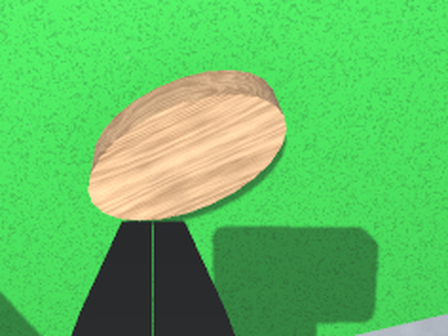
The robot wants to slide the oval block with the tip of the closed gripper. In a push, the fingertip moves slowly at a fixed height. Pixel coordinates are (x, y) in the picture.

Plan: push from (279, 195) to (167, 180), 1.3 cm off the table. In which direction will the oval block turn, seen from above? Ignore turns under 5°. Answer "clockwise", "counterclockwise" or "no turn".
clockwise

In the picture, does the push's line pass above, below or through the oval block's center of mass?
Below it

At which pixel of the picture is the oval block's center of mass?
(183, 145)

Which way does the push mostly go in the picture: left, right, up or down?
left
